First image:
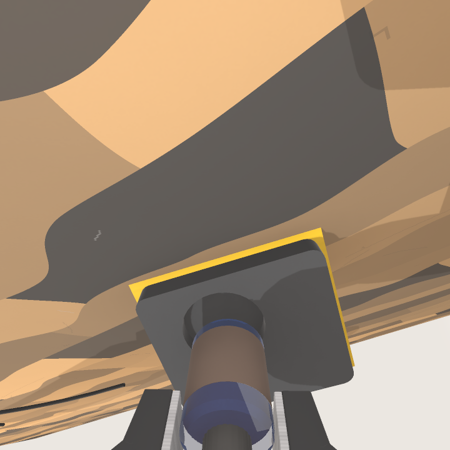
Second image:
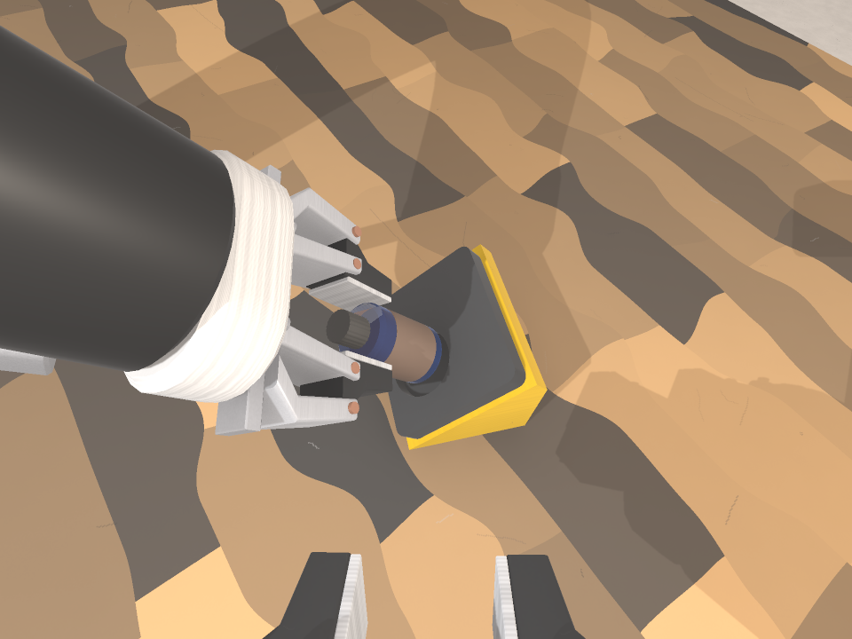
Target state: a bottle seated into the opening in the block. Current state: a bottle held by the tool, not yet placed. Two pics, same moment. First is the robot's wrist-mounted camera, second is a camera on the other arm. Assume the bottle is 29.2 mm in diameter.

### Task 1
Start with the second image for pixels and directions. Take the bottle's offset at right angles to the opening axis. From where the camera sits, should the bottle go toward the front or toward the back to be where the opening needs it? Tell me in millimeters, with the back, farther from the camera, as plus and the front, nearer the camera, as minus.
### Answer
+3.1 mm
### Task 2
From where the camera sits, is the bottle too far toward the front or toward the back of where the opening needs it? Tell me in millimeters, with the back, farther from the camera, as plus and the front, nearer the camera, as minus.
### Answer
-3.1 mm
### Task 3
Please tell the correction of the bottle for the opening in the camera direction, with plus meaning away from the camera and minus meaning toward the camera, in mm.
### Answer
+3.1 mm
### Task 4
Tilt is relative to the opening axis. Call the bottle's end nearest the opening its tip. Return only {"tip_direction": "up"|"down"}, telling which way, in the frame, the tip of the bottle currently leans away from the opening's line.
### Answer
{"tip_direction": "up"}
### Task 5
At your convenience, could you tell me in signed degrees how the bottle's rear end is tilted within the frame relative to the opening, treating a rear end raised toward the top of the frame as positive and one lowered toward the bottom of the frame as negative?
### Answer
-2°
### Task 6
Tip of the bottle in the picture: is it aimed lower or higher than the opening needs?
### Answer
higher
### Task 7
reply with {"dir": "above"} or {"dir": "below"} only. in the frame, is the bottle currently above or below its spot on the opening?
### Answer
{"dir": "above"}
